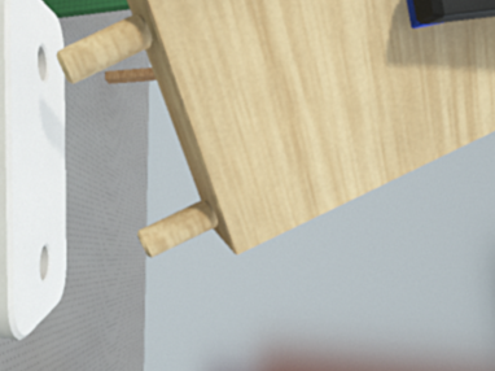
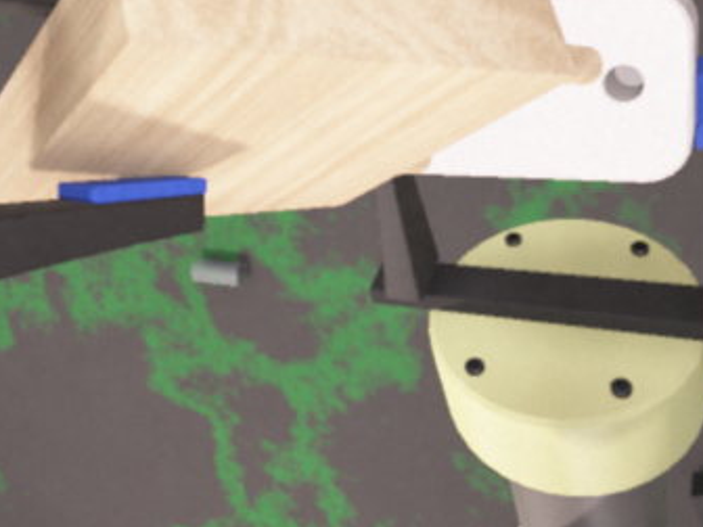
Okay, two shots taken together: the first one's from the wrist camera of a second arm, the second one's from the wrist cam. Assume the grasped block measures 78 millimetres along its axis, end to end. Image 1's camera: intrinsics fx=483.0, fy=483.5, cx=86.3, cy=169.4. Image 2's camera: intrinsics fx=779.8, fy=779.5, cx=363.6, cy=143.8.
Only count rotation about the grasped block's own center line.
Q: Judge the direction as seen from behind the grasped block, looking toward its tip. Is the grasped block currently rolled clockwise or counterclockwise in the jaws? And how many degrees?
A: 24° counterclockwise
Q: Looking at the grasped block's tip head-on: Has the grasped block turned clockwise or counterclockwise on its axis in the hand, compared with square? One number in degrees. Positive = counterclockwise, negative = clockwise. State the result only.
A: -24
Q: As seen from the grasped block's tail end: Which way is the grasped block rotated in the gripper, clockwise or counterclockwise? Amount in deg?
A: 24° counterclockwise
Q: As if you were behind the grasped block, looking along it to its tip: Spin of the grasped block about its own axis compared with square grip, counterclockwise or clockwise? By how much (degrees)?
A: 24° counterclockwise
